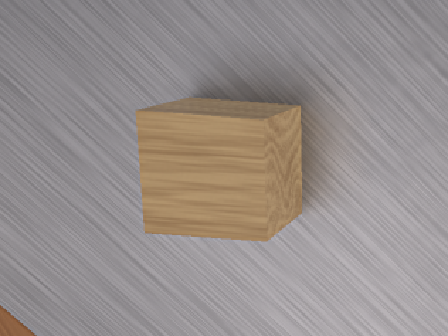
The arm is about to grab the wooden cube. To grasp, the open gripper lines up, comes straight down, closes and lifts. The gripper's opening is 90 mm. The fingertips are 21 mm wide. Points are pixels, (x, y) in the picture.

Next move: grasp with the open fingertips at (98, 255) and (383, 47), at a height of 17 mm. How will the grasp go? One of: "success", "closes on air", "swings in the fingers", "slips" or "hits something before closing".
success
